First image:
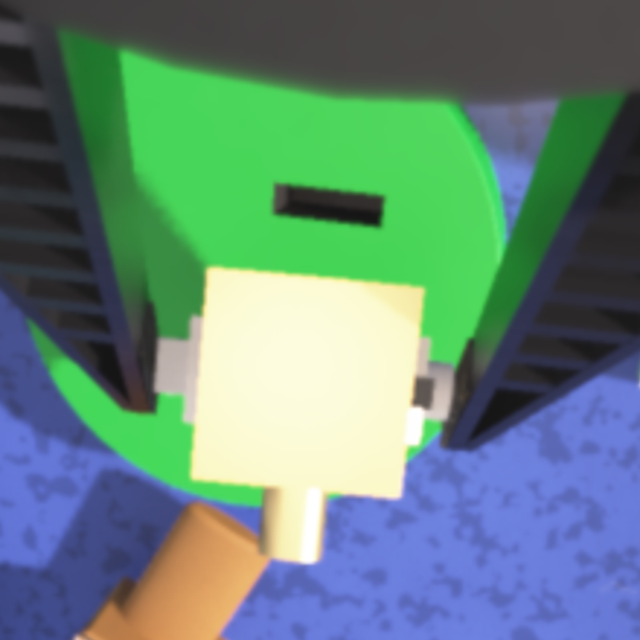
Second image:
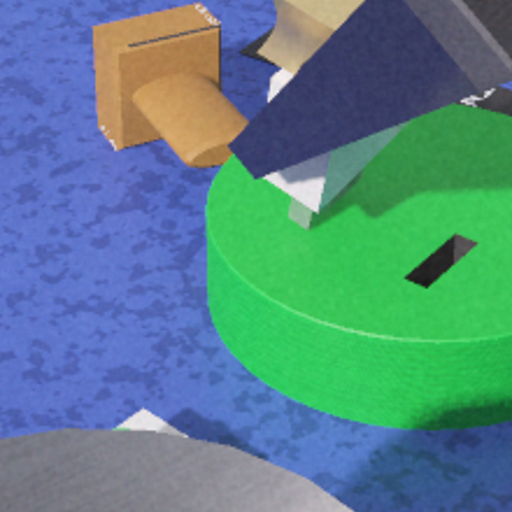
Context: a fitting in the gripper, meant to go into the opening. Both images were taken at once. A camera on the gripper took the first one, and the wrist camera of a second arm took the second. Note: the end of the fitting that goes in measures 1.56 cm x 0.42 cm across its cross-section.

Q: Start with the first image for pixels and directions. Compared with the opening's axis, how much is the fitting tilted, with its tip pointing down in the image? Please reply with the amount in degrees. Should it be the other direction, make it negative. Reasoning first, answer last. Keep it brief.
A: Tip at (306, 372)
30 mm back along its center line: (306, 378)
If it were straight, that would be at (261, 436)
The difference has a component of 57.5 px up in the image
At about 7.7 px/mm, that's 57.5 / 7.7 = 7.5 mm
Its rear end leans asin(7.5 / 30) = 14° that way, so its tip points down in the image
Answer: 14
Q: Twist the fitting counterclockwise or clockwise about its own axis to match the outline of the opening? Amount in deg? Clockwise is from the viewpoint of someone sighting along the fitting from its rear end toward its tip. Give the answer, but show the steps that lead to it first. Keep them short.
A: Across its tip, its midline runs from (256, 367) to (356, 376)
Matched to the opening, that would run from (256, 366) to (356, 377)
So it's rolled about 1° counterclockwise
Answer: 1° clockwise
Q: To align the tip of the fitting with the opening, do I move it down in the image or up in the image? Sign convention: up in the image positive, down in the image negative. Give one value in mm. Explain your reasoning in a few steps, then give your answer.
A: Tip at (306, 372), opening at (327, 205)
Gap along the axis ≈ 1.9 mm
Pushed straight in, it lands at (308, 368)
Its miss has a component of 164.0 px down in the image
Scale that way ≈ 6.89 px/mm
Offset = 164.0 / 6.89 = 23.8 mm
Answer: 23.8
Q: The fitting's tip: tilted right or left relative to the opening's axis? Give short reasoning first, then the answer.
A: Tip at (306, 372)
30 mm back along its center line: (306, 378)
If it were straight, that would be at (261, 436)
The difference has a component of 41.7 px right
At about 7.87 px/mm, that's 41.7 / 7.87 = 5.3 mm
Its rear end leans asin(5.3 / 30) = 10° that way, so its tip points left
Answer: Left
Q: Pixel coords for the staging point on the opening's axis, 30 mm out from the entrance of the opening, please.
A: (284, 242)
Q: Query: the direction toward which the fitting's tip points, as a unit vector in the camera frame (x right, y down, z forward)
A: [0.03, -0.18, 0.98]
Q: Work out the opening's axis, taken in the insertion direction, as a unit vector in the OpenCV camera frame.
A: [0.21, -0.41, 0.89]
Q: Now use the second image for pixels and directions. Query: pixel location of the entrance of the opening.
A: (441, 260)
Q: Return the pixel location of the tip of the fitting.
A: (324, 199)
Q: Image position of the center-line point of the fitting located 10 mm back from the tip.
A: (332, 161)
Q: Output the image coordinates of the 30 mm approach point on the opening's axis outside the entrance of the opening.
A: (452, 102)
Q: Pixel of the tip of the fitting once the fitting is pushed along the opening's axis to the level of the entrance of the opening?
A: (324, 208)
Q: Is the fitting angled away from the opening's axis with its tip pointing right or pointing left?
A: Left
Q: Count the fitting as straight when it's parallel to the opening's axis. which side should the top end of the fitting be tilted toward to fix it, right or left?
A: left
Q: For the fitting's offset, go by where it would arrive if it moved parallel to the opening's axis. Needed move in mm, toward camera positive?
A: 13.2 mm
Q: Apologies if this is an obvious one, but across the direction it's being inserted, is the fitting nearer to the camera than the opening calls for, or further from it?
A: further
